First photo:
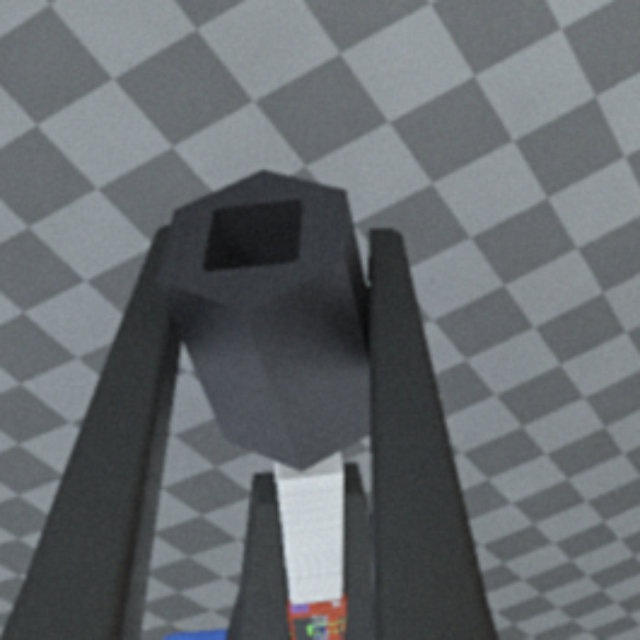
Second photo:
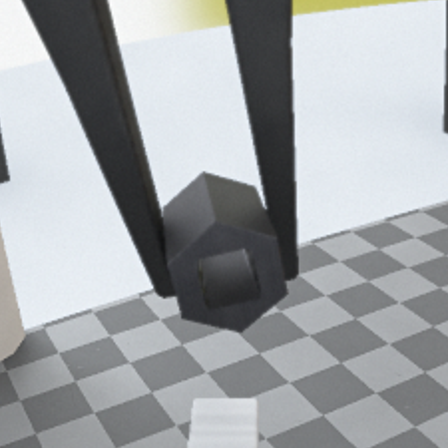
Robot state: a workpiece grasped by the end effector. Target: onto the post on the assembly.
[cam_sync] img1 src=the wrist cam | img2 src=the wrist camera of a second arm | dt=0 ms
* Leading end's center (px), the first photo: [305, 399]
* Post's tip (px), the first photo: [306, 449]
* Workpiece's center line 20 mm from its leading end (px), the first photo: [278, 314]
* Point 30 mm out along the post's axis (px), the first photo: [302, 359]
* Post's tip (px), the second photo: [226, 422]
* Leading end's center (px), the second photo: [228, 279]
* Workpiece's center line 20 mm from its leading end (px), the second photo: [220, 244]
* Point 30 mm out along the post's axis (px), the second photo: [233, 334]
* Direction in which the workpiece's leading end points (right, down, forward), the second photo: [0.16, 0.49, -0.86]
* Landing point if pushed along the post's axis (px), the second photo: [219, 376]
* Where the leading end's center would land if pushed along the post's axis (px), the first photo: [310, 502]

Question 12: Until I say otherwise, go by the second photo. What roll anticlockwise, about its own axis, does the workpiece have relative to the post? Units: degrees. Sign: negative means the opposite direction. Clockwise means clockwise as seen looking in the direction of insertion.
-9

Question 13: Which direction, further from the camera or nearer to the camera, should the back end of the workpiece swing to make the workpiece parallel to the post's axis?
Nearer

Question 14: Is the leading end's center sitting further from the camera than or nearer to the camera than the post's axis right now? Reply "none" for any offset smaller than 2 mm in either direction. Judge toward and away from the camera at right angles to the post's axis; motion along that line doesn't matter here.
Nearer

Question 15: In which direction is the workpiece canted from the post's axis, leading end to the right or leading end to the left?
Right
